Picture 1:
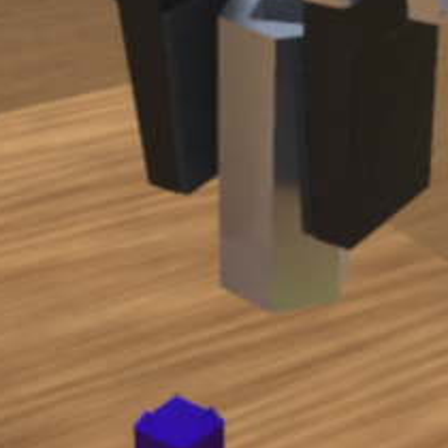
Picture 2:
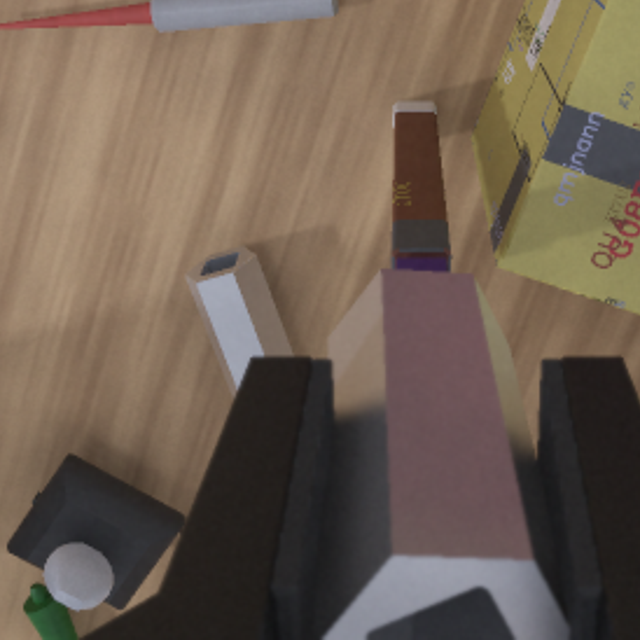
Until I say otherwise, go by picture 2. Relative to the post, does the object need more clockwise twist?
Yes.
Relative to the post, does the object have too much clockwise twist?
No.
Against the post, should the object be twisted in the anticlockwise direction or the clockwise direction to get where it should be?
clockwise
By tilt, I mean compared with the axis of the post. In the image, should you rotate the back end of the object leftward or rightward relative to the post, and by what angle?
Leftward, 2°
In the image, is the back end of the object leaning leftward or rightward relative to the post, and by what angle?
Rightward, 2°
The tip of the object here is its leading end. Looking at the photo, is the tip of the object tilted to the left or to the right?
To the left.
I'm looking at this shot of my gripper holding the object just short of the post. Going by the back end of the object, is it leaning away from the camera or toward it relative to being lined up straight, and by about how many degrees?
Away from the camera, 3°
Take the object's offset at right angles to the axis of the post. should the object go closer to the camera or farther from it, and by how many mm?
farther from the camera, 26.7 mm
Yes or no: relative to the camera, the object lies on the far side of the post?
No
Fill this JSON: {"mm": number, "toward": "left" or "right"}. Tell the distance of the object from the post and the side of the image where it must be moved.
{"mm": 0.6, "toward": "right"}
